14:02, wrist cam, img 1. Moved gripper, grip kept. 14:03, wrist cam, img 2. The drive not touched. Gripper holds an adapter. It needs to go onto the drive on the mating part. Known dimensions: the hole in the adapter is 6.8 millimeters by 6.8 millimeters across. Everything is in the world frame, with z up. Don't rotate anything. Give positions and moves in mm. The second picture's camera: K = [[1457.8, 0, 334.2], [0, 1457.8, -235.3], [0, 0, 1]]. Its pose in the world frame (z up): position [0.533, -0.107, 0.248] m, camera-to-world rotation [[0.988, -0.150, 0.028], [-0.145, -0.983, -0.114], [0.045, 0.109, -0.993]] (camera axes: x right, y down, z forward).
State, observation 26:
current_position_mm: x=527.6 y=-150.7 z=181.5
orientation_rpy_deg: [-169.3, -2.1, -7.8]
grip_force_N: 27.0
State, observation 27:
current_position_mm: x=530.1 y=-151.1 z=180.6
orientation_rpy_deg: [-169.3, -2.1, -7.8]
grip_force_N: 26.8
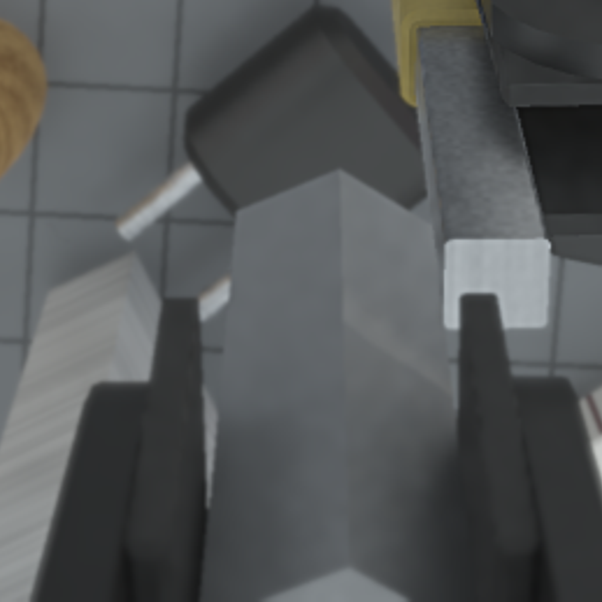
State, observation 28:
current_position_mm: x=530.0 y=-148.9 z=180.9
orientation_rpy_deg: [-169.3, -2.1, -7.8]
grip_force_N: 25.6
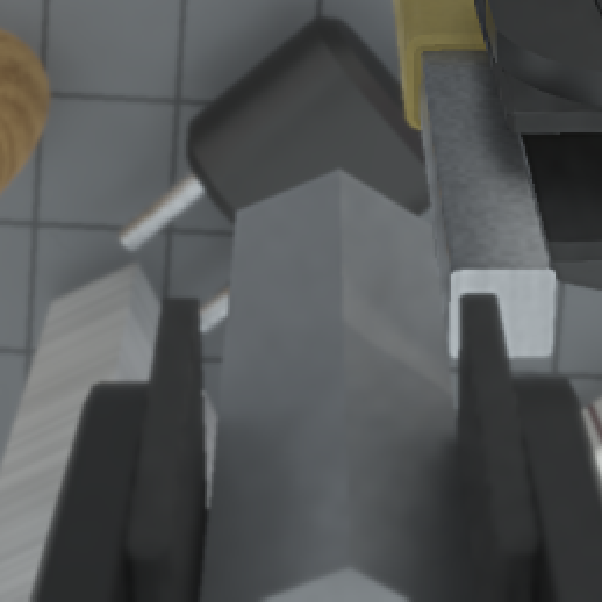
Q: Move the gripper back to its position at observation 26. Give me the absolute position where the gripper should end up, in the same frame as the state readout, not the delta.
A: x=527.6 y=-150.7 z=181.5
